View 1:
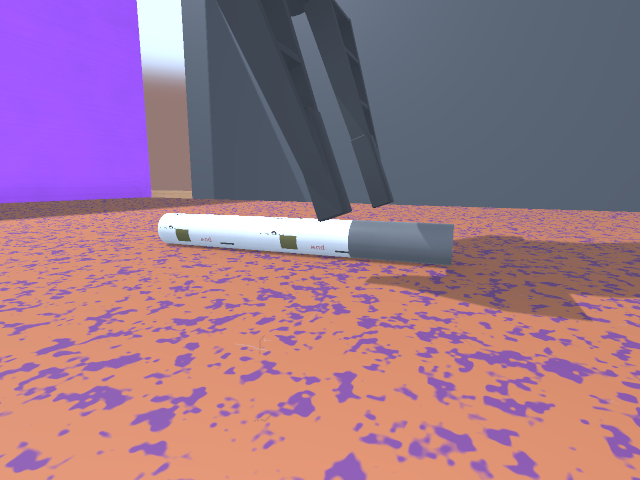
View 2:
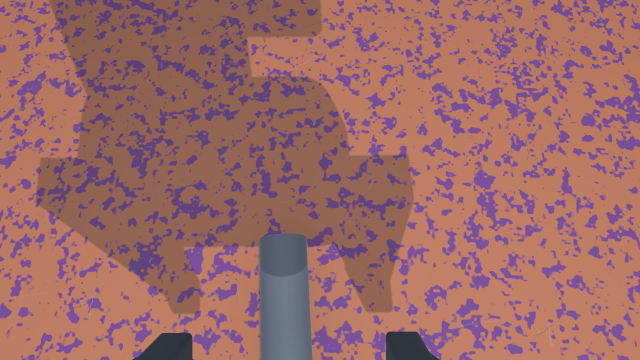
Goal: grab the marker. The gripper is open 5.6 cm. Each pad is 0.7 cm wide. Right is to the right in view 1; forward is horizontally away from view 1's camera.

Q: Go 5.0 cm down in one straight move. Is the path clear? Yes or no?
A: No
